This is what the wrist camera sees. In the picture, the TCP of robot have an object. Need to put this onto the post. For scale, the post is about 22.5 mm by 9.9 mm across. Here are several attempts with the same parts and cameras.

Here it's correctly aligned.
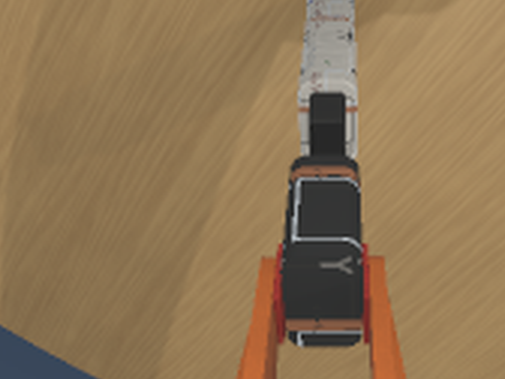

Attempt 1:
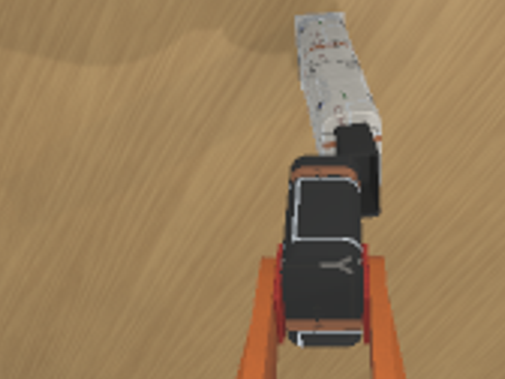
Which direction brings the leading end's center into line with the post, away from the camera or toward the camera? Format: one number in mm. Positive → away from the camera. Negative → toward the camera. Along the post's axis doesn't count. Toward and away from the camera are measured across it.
+7

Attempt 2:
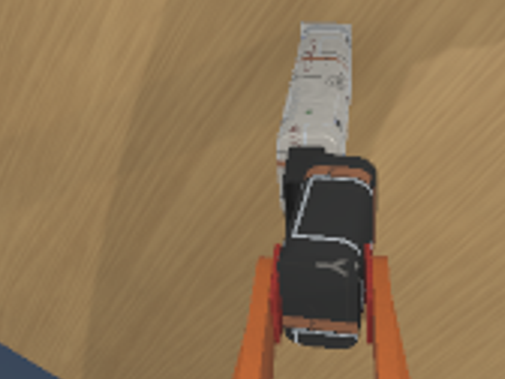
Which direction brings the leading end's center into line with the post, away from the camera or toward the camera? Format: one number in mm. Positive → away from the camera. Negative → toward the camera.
+6

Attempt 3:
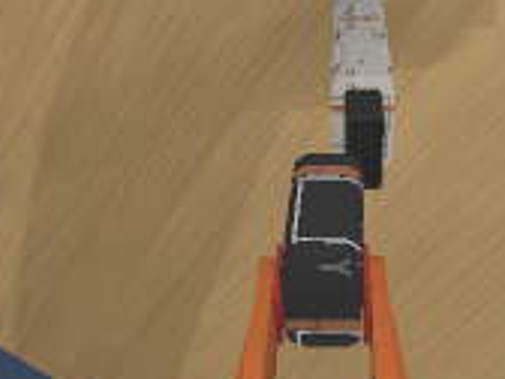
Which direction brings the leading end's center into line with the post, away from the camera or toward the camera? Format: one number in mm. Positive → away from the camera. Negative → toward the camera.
-7

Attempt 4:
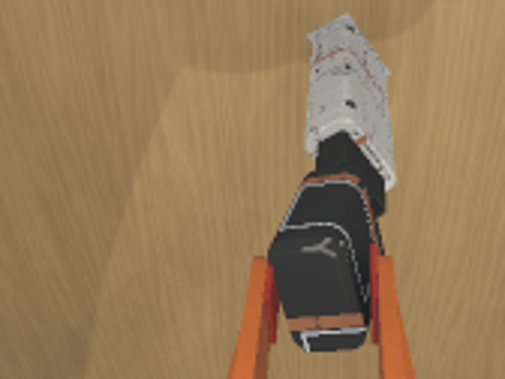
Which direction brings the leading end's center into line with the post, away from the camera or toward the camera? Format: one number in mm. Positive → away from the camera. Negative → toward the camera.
+4

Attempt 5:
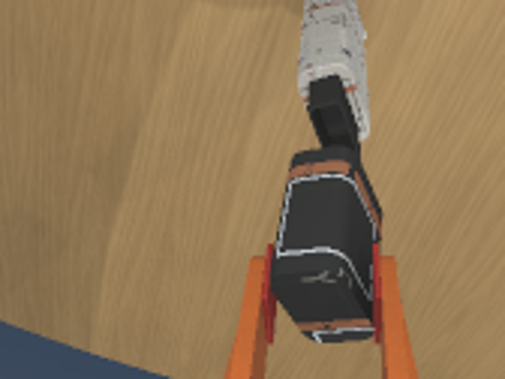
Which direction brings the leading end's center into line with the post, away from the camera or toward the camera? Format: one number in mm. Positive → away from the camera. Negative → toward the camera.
+7
